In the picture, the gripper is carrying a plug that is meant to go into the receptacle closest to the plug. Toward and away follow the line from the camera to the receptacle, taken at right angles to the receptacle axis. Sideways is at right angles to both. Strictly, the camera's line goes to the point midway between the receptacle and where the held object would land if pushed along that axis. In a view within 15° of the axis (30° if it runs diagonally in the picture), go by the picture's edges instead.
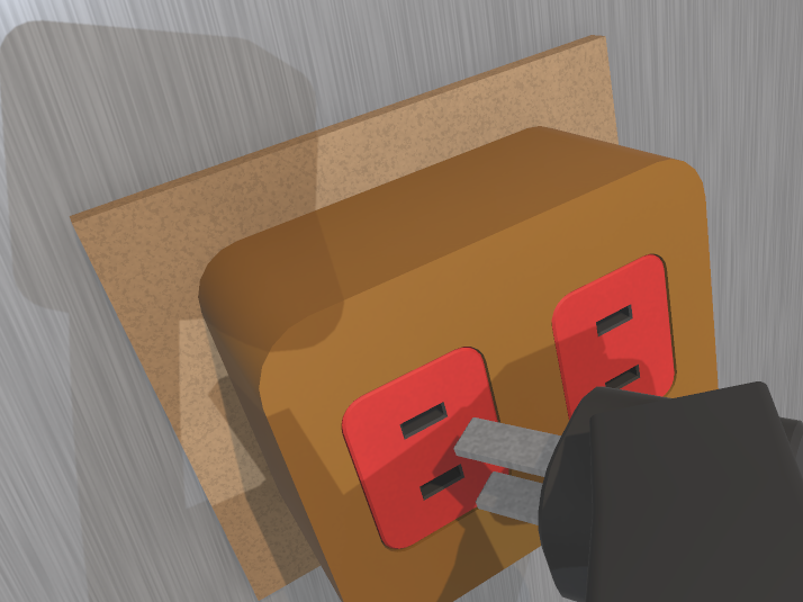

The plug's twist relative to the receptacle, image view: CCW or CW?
CCW
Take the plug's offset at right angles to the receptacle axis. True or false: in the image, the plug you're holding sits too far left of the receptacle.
False
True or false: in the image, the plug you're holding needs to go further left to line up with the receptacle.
True
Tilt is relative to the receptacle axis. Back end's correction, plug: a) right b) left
b
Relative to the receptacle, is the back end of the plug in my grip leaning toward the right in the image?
Yes
